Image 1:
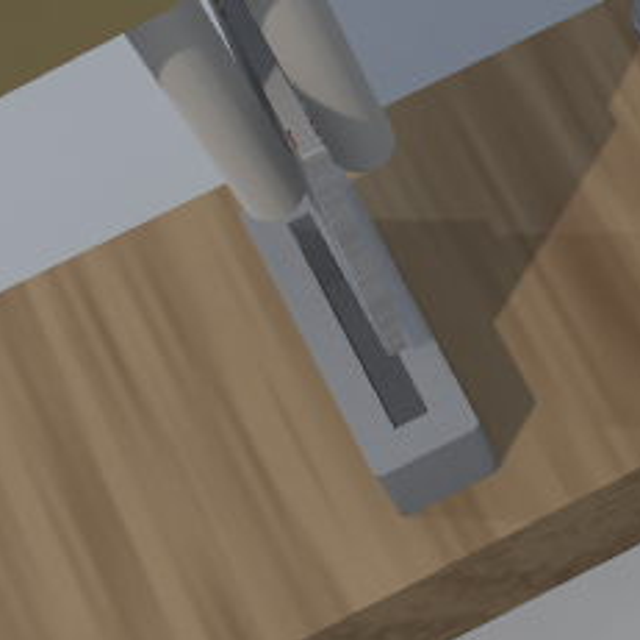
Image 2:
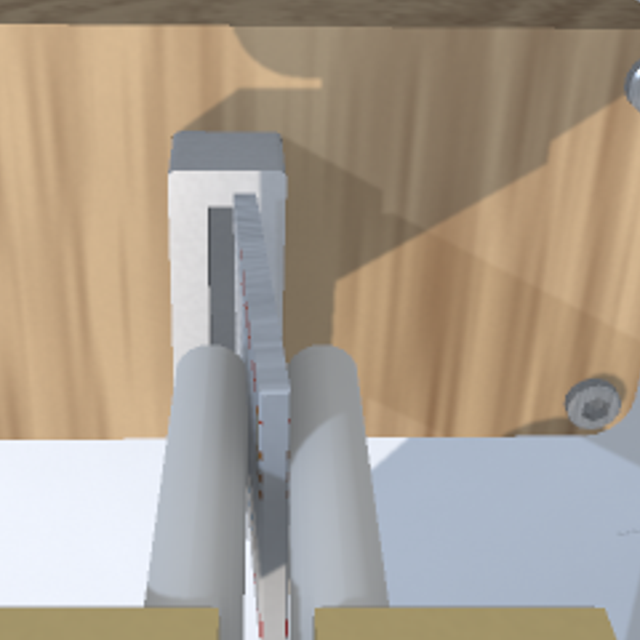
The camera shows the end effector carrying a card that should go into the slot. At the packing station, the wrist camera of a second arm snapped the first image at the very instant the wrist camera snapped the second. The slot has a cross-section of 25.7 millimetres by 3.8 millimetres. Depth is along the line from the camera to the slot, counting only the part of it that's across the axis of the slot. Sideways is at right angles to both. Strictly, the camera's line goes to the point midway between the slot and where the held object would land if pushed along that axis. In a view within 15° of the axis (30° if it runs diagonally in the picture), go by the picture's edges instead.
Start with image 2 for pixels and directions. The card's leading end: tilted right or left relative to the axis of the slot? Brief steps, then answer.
Leading end at (245, 303)
30 mm back along its center line: (272, 511)
If it were straight, that would be at (252, 511)
The difference has a component of 20.1 px right
At about 13.69 px/mm, that's 20.1 / 13.69 = 1.5 mm
Its rear end leans asin(1.5 / 30) = 3° that way, so its leading end points left
So: left

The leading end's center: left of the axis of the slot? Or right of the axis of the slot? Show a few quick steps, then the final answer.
Leading end at (245, 303), slot at (227, 319)
Gap along the axis ≈ 3.7 mm
Pushed straight in, it lands at (245, 284)
Its miss has a component of 18.4 px right
Scale that way ≈ 9.74 px/mm
Offset = 18.4 / 9.74 = 1.9 mm
So: right

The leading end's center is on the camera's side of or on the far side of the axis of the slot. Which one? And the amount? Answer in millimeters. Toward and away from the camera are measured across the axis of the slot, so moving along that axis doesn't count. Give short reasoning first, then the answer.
Image 2: leading end at (245, 303), slot at (227, 319)
Image 1: leading end at (345, 255), slot at (356, 316)
Let g be the gap along the axis, d the offset away from image 2's camera, and s the offset to the right in image 2
s ≈ 1.9 mm
In image 2 it looks -1.6 mm out along the axis: 0.52 g + 0.85 d - 0.01 s = -1.6
In image 1 it looks 5.4 mm out along the axis: 0.53 g - 0.85 d - 0.01 s = 5.4
Solving: g = 3.7 mm, d = -4.1 mm
So: 4.1 mm to the camera's side
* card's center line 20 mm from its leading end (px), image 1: (290, 129)
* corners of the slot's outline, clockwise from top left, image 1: (287, 223), (320, 206), (428, 411), (394, 429)
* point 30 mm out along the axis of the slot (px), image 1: (256, 136)
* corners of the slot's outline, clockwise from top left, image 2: (207, 207), (246, 207), (244, 419), (210, 419)
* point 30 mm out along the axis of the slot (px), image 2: (227, 519)
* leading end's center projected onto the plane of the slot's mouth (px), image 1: (356, 275)
